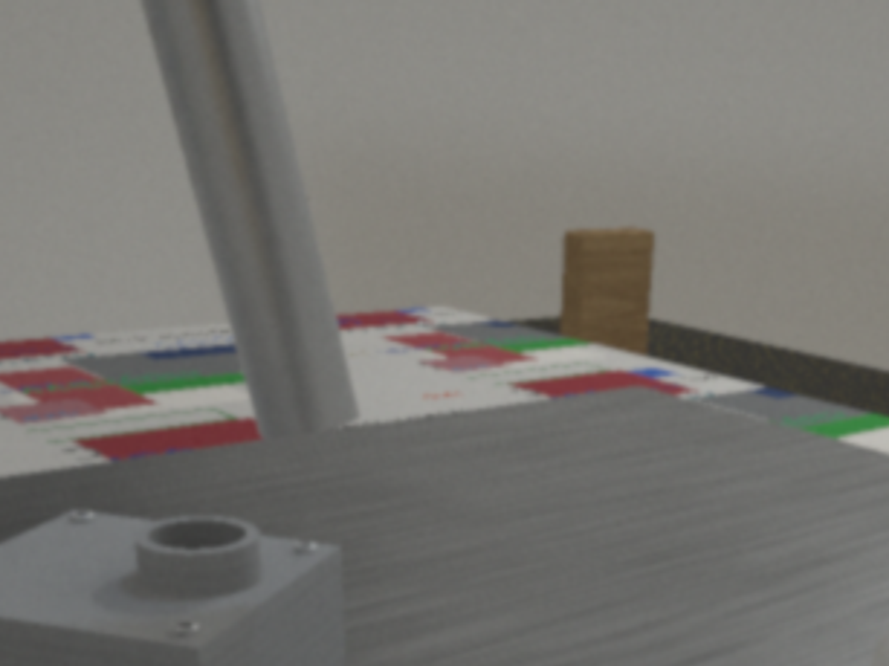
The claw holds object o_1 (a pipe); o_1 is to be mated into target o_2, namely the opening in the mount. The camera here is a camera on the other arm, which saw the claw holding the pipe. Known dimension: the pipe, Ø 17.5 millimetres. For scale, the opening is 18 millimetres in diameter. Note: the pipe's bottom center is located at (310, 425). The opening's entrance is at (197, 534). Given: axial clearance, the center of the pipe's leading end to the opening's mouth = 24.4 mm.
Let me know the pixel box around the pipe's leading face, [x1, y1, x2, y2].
[260, 413, 360, 439]
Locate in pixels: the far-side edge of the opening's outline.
(198, 519)
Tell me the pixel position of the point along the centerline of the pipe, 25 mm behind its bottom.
(271, 275)
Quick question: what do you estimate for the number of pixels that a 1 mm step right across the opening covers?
5.5
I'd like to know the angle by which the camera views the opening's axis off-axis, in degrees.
72
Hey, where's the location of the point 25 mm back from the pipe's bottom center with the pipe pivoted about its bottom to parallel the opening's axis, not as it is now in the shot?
(303, 273)
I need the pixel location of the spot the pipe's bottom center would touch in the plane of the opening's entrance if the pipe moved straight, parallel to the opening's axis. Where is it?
(316, 559)
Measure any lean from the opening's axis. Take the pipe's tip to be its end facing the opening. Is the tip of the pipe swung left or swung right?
It's swung right.
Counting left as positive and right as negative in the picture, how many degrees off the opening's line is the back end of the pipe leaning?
12°
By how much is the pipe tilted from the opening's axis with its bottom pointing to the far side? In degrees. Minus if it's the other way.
-5
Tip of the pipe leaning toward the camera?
Yes
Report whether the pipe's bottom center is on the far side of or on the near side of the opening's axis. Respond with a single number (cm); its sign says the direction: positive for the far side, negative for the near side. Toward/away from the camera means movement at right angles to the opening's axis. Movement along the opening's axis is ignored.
-1.66
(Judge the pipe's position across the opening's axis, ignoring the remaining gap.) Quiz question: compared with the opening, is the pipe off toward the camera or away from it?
Toward it
